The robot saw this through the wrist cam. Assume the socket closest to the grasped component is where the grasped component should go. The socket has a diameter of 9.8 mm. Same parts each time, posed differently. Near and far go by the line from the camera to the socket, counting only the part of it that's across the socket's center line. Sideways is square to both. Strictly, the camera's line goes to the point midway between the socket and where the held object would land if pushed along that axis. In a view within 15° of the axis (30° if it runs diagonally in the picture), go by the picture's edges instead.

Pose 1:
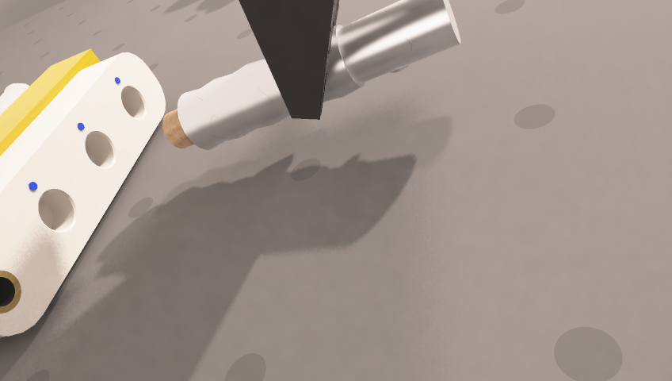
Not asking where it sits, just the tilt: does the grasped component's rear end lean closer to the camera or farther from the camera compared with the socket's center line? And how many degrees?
3° closer

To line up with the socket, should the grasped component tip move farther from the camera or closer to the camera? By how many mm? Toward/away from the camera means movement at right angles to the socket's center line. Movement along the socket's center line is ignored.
4.2 mm farther

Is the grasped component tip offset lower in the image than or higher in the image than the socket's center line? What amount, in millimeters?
1.6 mm lower

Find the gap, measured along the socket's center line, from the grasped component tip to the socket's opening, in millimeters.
27.3

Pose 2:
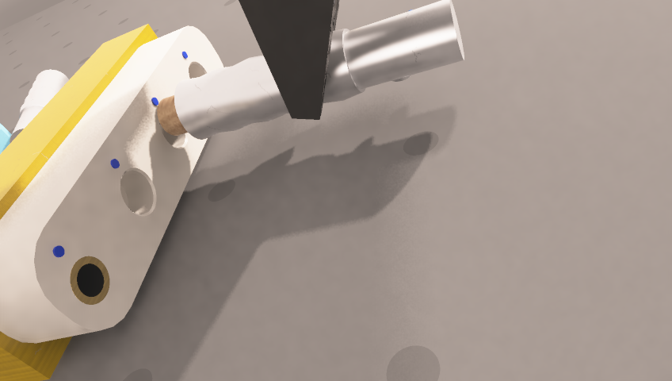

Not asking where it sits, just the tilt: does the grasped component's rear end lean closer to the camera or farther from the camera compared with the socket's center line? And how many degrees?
3° closer

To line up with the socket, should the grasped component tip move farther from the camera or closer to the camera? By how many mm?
1.0 mm farther

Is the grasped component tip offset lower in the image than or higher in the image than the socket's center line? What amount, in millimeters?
2.8 mm higher

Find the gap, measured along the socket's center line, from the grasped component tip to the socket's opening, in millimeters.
0.7

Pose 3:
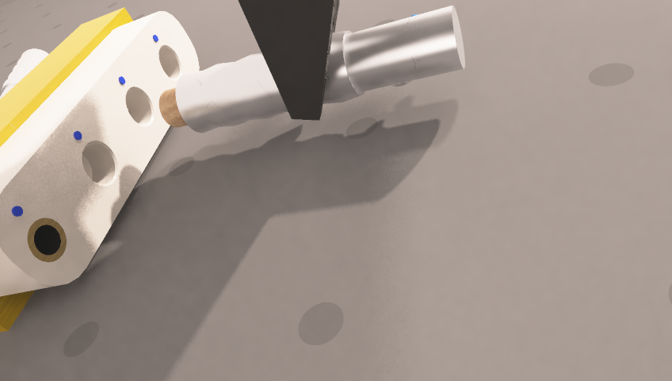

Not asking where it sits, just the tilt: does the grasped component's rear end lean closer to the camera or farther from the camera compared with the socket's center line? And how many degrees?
5° closer

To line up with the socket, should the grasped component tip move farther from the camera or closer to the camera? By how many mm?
5.8 mm farther

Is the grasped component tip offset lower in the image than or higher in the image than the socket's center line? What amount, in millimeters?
2.9 mm lower

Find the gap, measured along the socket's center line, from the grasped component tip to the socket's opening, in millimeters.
12.6

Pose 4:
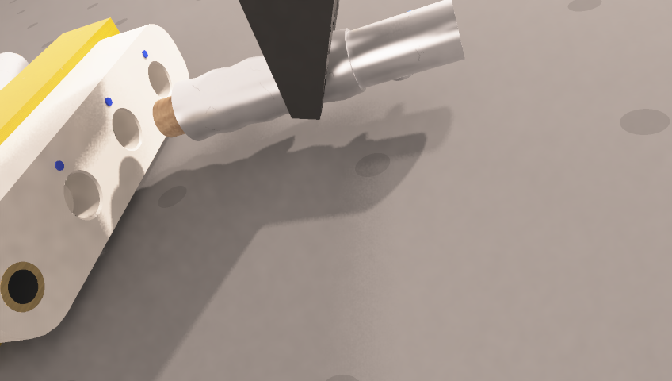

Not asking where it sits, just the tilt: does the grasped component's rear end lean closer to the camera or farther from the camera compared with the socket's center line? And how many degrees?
1° closer

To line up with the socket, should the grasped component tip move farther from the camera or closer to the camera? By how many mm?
1.4 mm closer

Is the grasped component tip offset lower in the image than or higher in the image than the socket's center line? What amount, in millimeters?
0.2 mm higher

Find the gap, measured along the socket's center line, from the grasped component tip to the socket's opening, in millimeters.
9.8

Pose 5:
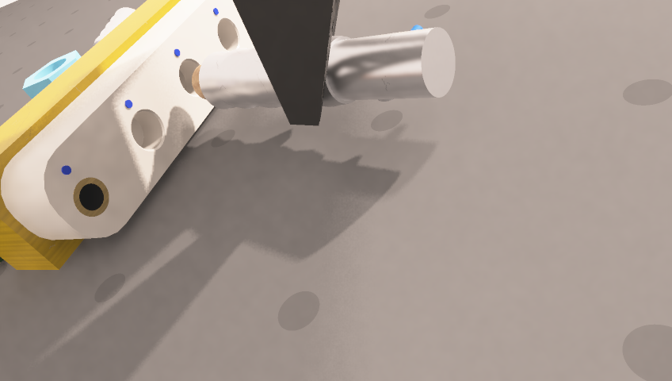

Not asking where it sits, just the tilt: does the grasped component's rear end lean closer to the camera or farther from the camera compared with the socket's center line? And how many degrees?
15° closer

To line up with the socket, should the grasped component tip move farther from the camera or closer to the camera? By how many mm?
4.3 mm farther

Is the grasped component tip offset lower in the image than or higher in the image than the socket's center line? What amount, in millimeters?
1.9 mm lower

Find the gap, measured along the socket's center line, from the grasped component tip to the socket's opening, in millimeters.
7.8

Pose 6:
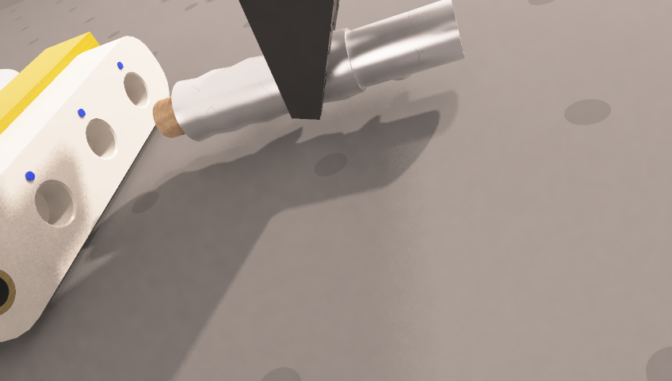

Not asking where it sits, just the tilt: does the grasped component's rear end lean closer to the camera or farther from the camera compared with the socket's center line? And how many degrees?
0°

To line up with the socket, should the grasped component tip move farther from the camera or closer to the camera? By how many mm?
0.0 mm

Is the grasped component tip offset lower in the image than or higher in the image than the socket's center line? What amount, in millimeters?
0.0 mm

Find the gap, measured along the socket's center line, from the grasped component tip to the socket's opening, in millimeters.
19.2

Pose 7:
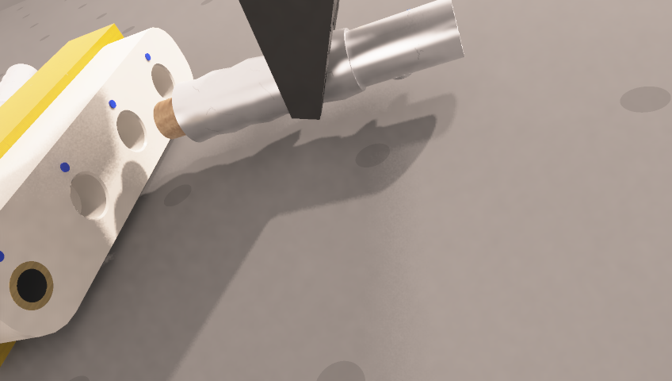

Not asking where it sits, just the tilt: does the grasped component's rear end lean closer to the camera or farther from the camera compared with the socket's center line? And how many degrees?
0°

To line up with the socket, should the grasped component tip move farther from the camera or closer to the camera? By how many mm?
0.0 mm

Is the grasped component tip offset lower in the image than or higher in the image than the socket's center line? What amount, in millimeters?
0.0 mm

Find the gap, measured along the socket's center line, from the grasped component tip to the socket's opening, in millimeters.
10.0

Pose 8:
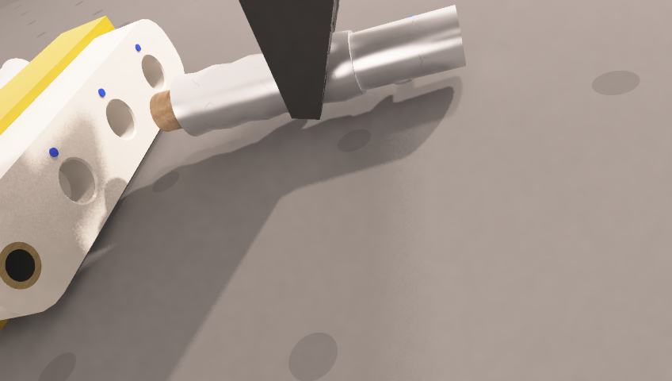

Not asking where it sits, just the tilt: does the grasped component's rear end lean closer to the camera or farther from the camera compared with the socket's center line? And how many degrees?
1° farther

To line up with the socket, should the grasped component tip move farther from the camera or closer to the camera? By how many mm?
3.4 mm farther

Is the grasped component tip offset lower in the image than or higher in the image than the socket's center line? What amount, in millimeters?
1.4 mm lower

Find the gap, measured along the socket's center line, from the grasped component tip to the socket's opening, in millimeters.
13.7
